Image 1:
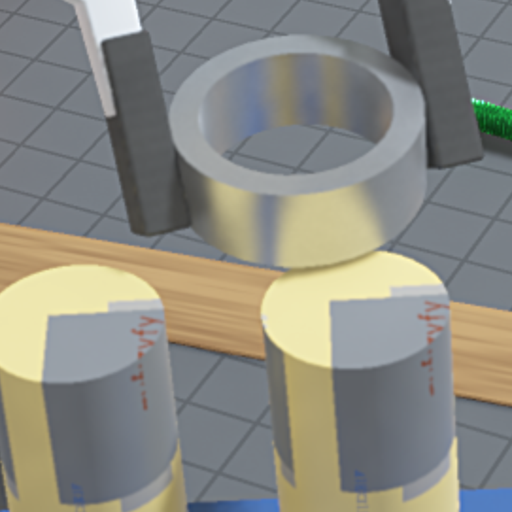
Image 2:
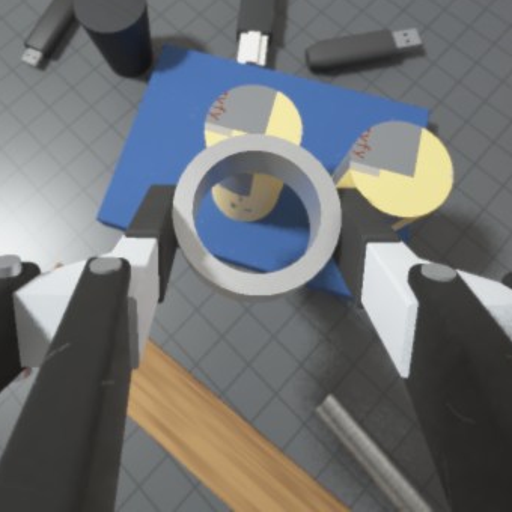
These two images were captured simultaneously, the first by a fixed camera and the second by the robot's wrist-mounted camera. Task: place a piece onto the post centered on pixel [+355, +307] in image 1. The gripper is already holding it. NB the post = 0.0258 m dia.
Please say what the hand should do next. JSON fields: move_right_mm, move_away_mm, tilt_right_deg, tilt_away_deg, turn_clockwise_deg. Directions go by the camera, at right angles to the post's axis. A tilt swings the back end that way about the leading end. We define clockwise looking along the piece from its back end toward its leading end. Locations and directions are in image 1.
{"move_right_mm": 6.3, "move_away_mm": -26.0, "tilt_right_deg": -1, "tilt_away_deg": 4, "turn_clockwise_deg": 0}

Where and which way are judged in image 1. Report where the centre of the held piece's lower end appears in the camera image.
[300, 184]

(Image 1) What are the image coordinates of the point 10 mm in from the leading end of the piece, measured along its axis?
[297, 131]

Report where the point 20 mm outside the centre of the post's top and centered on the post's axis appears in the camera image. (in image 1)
[347, 190]

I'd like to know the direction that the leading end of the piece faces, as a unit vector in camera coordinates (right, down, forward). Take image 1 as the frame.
[0.11, 0.78, 0.61]

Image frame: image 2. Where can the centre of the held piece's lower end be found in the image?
[252, 225]

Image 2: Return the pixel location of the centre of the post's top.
[253, 127]

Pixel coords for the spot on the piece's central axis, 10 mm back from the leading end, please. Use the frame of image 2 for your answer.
[255, 213]

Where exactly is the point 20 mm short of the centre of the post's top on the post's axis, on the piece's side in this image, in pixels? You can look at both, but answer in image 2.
[257, 92]

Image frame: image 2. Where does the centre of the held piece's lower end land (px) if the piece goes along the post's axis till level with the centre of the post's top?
[252, 227]

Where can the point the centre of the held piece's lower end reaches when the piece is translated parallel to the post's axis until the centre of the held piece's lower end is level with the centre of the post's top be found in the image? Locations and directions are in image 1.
[301, 198]

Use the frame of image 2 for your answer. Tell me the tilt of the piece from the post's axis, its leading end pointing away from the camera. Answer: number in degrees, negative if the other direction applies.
-4
